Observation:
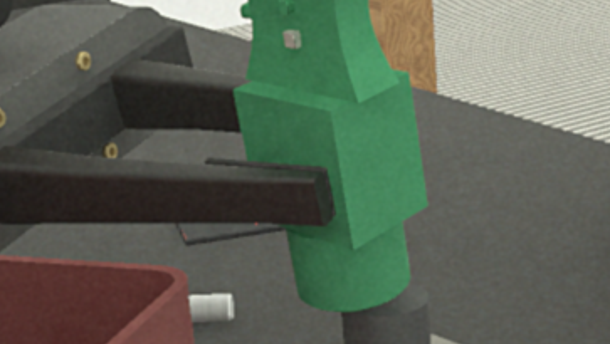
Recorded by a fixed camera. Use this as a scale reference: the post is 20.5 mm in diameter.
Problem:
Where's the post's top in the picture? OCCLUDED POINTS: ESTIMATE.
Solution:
(384, 298)
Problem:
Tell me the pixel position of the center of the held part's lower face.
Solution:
(353, 283)
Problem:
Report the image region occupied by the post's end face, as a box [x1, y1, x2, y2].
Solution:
[340, 281, 428, 316]
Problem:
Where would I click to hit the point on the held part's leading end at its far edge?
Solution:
(352, 257)
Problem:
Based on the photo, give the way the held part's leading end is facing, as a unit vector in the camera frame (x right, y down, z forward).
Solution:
[0.16, 0.92, 0.37]
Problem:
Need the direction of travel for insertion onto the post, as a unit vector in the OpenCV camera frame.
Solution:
[0.08, 0.96, 0.27]
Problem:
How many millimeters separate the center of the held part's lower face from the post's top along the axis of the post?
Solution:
4.3 mm
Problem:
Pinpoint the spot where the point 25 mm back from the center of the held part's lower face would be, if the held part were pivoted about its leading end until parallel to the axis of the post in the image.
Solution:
(346, 181)
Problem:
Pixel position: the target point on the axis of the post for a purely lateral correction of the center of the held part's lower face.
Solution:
(383, 281)
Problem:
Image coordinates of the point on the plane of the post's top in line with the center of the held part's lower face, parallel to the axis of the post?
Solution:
(354, 300)
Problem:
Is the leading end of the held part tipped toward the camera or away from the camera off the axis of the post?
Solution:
Away
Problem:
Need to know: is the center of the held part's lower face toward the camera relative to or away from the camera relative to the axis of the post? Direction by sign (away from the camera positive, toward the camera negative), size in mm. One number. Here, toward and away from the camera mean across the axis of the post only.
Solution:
0.0
